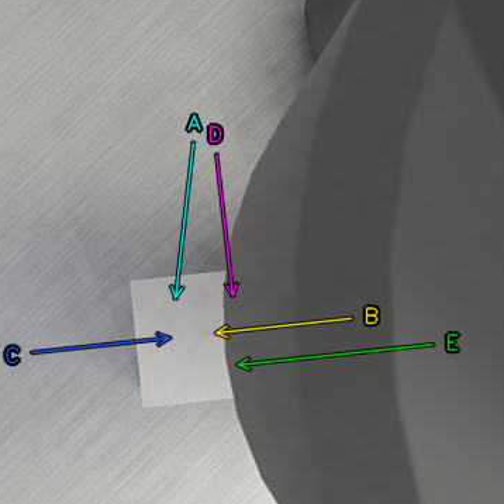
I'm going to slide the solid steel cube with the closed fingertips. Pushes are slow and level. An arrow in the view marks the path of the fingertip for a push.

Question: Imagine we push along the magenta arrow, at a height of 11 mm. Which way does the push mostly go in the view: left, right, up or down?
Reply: down

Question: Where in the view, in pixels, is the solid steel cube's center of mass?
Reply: [196, 335]

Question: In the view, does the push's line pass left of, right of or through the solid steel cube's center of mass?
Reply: Right of it

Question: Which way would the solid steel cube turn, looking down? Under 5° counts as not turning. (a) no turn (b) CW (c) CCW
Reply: b
